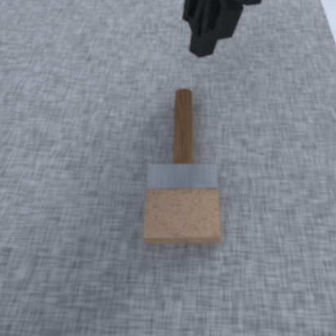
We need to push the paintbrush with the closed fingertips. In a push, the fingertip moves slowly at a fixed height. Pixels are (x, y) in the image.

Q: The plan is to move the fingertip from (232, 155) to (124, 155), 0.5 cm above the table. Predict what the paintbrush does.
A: It slides, and turns counterclockwise by about 50° (seen from above).
